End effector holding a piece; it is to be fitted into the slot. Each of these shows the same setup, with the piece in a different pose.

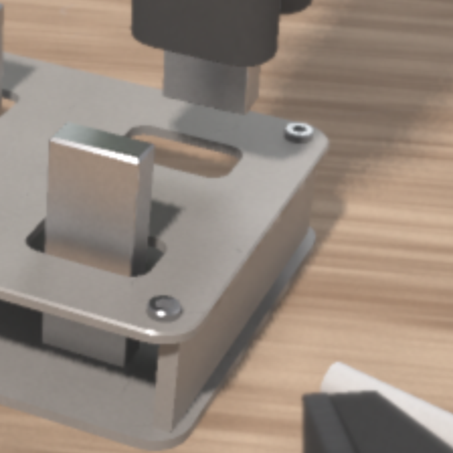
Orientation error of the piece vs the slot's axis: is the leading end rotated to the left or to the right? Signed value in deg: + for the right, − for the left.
2.5
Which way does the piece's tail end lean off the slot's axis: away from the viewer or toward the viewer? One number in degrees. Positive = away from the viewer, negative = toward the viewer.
-6.4
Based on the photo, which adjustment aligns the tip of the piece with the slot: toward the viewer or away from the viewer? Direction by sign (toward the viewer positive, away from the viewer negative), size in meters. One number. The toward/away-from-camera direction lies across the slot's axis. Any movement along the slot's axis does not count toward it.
-0.001
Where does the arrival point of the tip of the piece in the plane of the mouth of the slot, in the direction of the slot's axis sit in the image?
[204, 156]
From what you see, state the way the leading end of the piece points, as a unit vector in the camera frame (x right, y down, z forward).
[0.02, 0.77, 0.64]

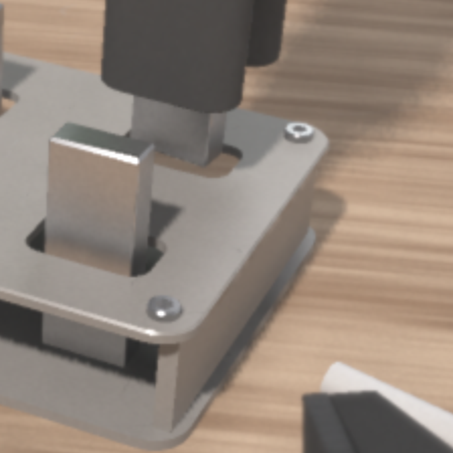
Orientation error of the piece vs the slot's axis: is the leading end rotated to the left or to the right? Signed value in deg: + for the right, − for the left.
-0.4
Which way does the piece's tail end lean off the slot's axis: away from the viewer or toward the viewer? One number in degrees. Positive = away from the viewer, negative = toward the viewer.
-0.6
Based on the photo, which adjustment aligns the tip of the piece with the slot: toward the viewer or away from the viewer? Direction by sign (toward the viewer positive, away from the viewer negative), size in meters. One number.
0.000
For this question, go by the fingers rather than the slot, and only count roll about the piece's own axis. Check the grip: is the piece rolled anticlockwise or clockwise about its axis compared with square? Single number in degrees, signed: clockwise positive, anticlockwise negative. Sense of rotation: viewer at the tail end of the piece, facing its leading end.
6.7
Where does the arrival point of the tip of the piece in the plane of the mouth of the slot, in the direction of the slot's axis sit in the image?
[175, 150]
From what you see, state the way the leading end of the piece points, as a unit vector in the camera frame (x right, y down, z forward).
[-0.04, 0.83, 0.56]

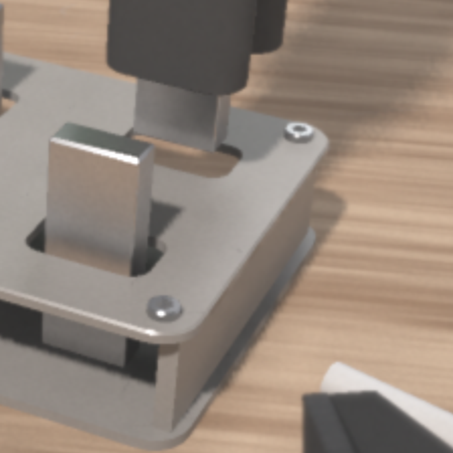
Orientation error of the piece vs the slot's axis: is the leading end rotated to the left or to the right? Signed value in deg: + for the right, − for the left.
0.0
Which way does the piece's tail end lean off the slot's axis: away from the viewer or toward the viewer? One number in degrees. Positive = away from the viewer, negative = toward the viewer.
0.0
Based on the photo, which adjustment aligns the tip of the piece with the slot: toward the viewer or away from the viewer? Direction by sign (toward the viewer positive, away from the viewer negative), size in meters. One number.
0.000
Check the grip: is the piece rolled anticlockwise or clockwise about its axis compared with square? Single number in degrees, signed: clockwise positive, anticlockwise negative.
0.0
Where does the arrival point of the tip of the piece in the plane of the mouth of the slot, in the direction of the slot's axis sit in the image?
[178, 151]
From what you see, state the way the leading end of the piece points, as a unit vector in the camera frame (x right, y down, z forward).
[-0.03, 0.83, 0.55]

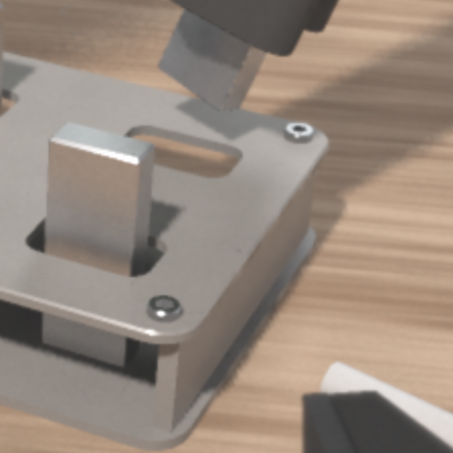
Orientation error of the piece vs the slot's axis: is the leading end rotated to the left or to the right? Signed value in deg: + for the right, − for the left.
-19.4
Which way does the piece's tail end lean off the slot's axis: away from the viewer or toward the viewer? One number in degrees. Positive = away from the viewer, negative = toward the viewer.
5.6
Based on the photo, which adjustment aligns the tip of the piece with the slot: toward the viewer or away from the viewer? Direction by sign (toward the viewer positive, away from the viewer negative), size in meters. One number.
0.006
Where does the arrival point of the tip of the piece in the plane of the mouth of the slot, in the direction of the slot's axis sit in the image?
[193, 136]
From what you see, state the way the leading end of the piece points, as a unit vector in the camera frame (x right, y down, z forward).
[-0.37, 0.80, 0.46]

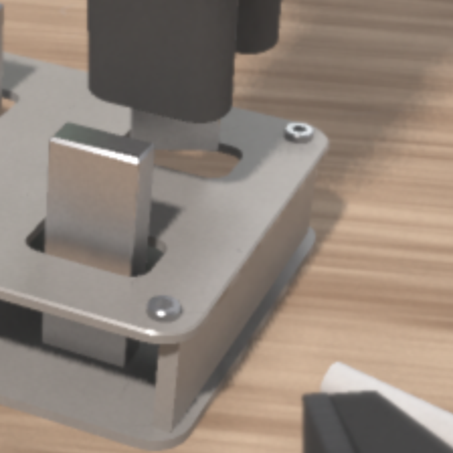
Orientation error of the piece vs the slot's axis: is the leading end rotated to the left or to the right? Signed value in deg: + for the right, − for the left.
2.5
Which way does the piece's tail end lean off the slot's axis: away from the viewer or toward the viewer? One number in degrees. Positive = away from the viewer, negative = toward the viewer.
-7.0
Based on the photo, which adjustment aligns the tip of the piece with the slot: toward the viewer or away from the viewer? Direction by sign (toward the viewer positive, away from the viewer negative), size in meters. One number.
-0.002
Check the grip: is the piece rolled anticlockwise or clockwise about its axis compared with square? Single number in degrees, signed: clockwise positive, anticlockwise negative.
-21.4
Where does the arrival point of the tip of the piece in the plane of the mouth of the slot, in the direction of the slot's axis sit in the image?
[173, 156]
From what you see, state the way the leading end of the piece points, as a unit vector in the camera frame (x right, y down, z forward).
[0.02, 0.77, 0.64]

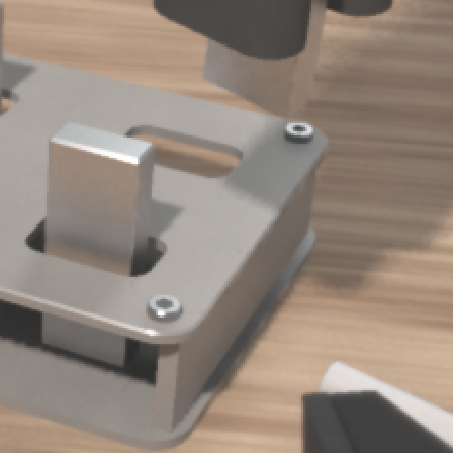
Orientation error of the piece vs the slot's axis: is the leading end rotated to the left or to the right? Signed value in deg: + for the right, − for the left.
-1.5
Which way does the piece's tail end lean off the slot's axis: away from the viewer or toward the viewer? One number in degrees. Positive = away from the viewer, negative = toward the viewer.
-10.2
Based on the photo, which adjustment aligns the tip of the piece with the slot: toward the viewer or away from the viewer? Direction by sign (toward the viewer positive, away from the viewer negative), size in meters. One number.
-0.031
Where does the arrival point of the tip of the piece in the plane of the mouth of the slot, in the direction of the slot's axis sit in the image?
[237, 253]
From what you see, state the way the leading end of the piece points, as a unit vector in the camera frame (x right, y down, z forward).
[-0.04, 0.72, 0.69]

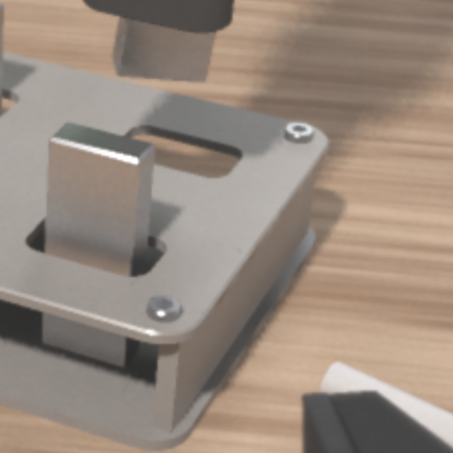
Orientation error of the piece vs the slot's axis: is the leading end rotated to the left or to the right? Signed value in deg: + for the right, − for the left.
-5.8
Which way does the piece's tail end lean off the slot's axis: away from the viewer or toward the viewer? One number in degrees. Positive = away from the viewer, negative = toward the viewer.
-2.1
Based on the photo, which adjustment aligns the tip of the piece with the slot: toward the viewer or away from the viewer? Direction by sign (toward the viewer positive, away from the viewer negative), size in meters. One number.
-0.005
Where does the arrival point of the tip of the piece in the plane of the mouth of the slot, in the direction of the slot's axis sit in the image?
[151, 163]
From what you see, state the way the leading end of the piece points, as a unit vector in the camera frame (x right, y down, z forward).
[-0.13, 0.80, 0.58]

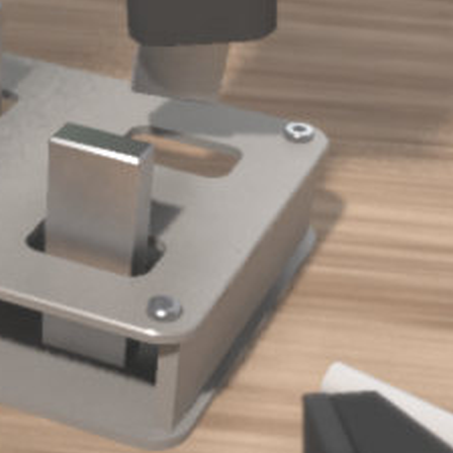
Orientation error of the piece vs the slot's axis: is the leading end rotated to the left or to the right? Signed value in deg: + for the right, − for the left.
-6.6
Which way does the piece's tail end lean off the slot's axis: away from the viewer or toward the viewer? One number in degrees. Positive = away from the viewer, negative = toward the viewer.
5.0
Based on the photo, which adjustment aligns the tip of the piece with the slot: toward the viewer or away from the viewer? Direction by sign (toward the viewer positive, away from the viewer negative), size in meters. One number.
0.002
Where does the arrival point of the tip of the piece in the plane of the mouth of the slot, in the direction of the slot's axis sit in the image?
[168, 145]
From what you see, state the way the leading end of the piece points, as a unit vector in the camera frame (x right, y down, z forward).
[-0.16, 0.86, 0.48]
